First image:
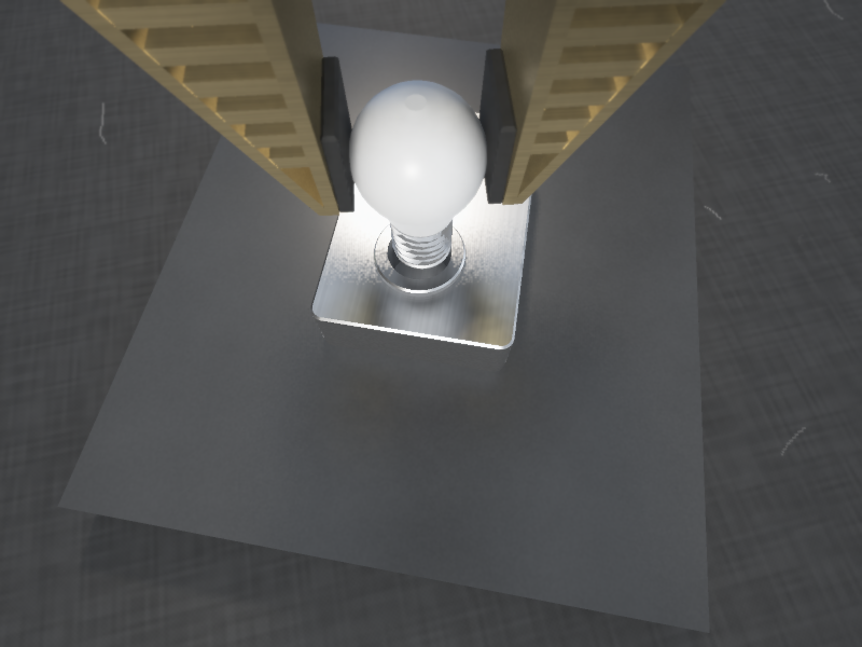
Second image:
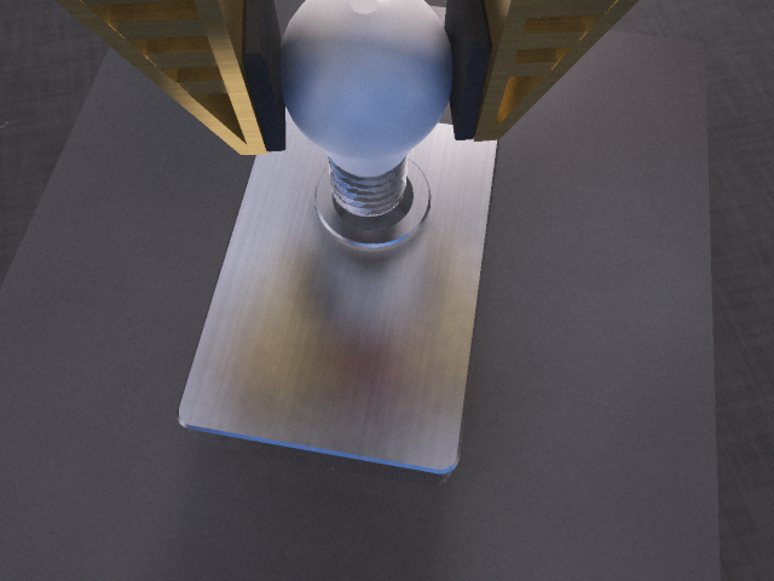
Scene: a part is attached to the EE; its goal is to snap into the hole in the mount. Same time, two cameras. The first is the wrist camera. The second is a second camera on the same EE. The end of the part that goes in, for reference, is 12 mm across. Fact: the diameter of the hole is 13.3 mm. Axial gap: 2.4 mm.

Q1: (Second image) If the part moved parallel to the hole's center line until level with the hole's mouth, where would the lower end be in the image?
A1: (368, 194)

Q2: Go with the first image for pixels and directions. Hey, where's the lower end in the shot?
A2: (422, 244)

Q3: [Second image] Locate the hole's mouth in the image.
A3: (372, 194)

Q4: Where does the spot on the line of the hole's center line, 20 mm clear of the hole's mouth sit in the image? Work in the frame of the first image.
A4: (416, 188)

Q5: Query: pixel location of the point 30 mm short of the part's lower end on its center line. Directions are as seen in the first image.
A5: (417, 135)

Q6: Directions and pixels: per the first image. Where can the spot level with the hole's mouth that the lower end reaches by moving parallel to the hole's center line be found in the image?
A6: (422, 250)

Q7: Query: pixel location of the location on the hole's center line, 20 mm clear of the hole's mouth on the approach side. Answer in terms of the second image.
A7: (371, 114)

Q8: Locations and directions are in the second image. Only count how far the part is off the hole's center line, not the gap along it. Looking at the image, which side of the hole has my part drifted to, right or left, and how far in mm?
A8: Left, 0.6 mm

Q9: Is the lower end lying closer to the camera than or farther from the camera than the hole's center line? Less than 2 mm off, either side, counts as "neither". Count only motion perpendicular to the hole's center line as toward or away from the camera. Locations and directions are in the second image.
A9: neither

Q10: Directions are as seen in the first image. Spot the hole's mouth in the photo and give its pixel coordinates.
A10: (419, 251)

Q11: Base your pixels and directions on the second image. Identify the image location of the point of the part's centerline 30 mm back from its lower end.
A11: (365, 45)

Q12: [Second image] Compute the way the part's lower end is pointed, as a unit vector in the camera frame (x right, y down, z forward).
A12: [-0.01, 0.40, 0.92]

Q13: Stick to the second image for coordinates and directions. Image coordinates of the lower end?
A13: (368, 186)
